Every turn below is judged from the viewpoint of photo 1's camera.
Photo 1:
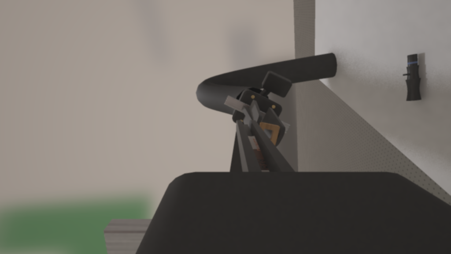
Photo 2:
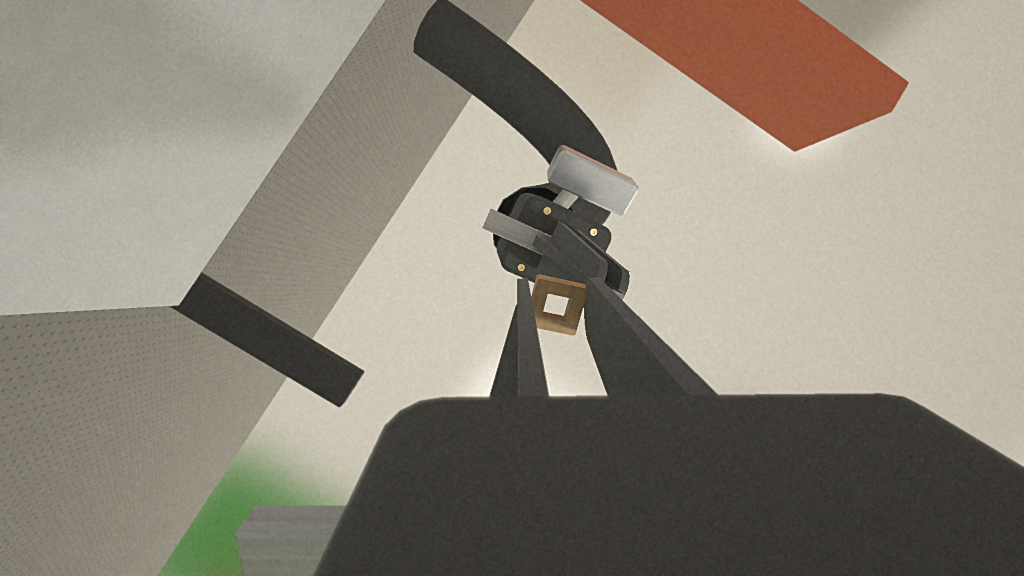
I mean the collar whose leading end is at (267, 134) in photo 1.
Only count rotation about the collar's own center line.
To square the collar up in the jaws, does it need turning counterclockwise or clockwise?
clockwise
